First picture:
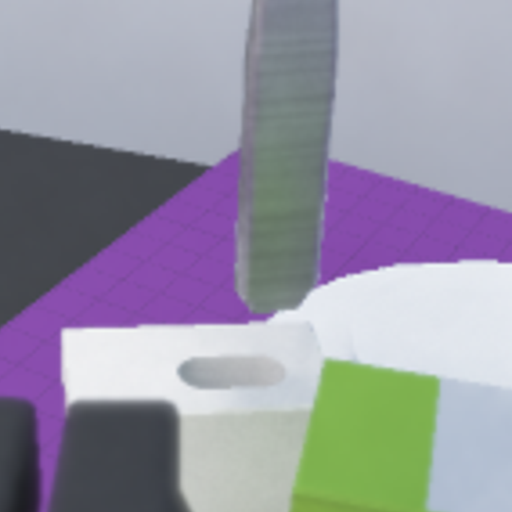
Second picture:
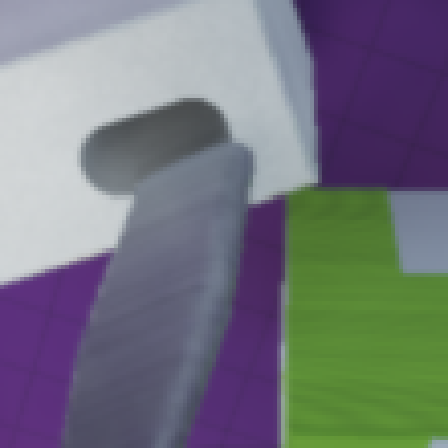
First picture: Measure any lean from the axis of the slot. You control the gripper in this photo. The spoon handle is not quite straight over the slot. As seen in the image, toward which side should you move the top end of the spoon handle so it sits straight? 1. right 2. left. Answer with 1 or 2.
1
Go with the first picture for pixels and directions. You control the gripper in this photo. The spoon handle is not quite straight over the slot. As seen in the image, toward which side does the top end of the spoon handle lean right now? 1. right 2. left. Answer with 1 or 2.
2
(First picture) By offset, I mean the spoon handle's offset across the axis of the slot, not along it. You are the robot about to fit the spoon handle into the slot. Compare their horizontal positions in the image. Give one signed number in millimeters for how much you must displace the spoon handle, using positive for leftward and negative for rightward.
+5.6 mm
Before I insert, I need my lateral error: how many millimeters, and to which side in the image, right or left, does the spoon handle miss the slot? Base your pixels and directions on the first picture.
5.6 mm, right
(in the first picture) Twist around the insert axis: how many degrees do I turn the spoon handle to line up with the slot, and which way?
6°, clockwise
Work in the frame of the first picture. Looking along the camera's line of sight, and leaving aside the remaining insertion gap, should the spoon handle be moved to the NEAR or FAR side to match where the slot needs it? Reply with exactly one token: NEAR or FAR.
NEAR
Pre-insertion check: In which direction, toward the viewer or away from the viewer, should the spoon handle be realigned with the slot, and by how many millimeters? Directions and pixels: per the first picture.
Toward the viewer, 1.5 mm
